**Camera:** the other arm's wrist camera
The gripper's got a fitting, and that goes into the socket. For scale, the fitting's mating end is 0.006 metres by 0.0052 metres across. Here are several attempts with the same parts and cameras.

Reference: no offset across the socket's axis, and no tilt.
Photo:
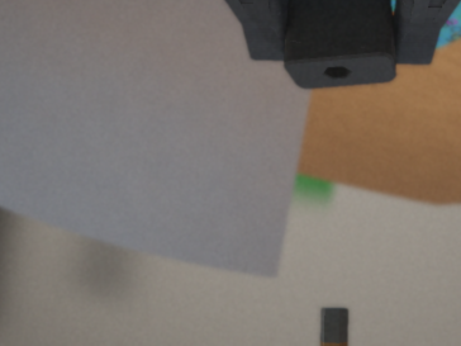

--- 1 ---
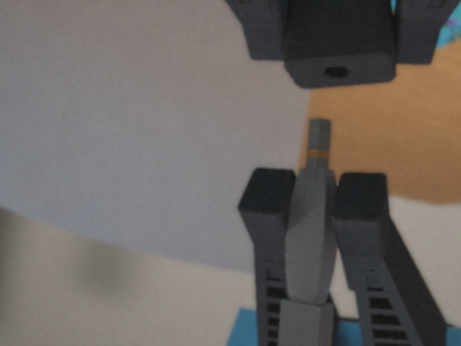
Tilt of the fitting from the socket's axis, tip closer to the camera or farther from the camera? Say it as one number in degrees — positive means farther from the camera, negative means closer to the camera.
-7.5
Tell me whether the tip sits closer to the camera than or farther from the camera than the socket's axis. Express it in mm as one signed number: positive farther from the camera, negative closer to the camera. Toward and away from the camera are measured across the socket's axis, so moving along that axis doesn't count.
0.6
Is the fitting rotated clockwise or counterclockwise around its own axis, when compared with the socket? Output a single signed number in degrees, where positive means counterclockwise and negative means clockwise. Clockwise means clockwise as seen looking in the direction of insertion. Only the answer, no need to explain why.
19.2

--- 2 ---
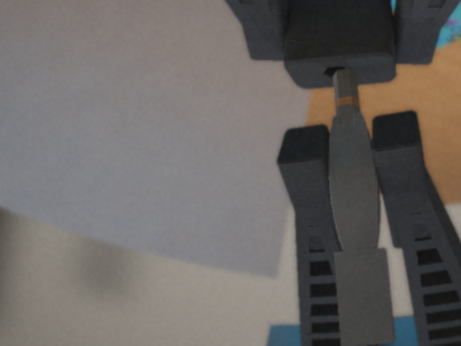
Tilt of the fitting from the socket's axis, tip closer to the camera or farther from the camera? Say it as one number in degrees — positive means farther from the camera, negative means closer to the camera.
0.9
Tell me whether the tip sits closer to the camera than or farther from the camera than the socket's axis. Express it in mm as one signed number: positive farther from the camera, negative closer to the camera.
-0.3
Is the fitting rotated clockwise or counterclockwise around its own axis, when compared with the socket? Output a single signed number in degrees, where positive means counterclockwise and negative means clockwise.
0.0

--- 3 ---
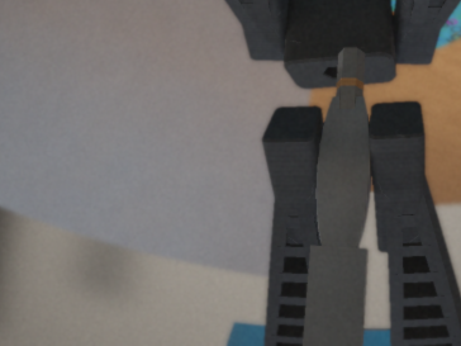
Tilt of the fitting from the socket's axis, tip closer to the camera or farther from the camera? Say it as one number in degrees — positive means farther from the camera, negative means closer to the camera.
-0.6
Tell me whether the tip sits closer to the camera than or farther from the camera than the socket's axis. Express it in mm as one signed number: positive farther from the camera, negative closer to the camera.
-10.6
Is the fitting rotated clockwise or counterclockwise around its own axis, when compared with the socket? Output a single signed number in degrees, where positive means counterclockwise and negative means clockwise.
-3.8

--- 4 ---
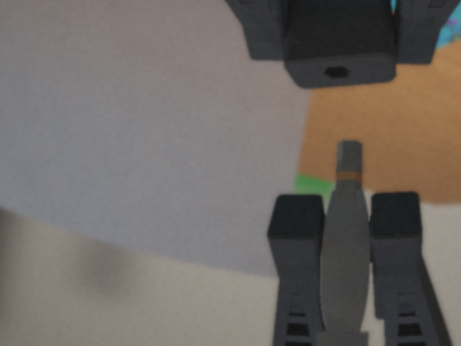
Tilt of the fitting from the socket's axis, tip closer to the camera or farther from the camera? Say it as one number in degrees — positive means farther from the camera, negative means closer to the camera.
1.0
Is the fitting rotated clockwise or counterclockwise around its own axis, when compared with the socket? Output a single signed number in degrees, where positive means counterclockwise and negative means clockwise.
-8.0
